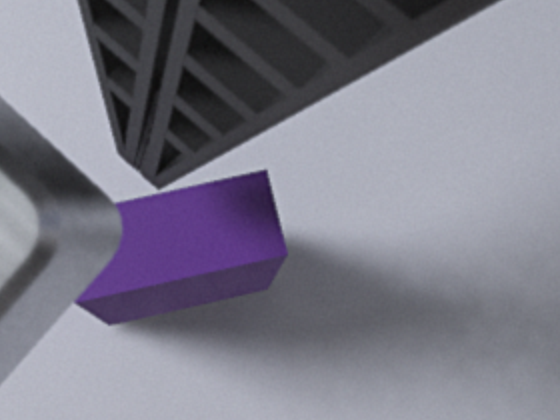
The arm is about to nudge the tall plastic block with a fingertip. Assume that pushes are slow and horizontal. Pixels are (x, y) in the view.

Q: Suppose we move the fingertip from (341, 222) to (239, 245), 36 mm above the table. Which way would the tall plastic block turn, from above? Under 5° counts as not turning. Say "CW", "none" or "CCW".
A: none
